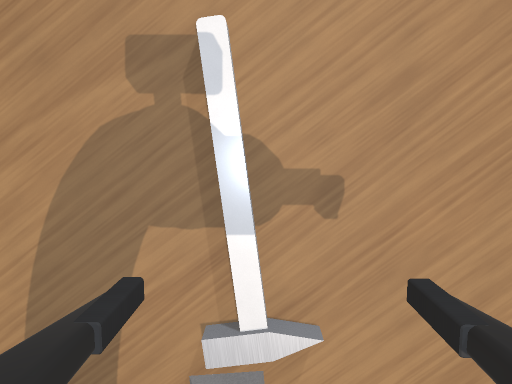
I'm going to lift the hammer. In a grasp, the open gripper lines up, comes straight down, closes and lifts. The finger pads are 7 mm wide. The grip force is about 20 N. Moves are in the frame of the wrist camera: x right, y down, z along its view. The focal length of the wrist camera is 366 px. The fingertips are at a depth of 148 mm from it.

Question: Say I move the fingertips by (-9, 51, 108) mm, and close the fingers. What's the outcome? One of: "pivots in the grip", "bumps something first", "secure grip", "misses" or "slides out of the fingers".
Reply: secure grip
